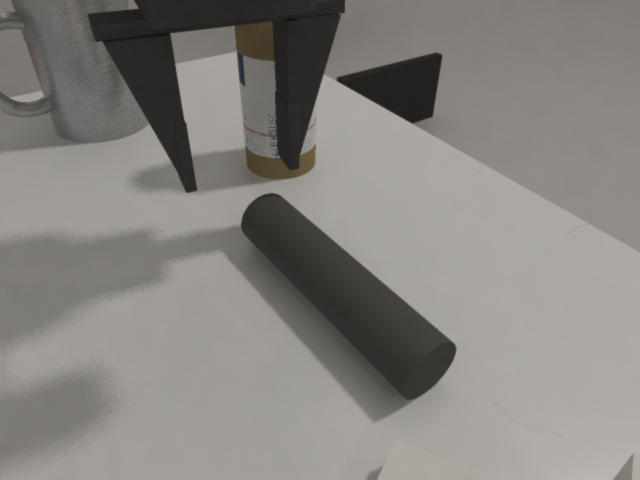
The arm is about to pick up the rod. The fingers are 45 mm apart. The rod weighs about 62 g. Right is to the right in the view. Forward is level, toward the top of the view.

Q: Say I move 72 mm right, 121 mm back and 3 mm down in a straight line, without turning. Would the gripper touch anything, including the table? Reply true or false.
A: false
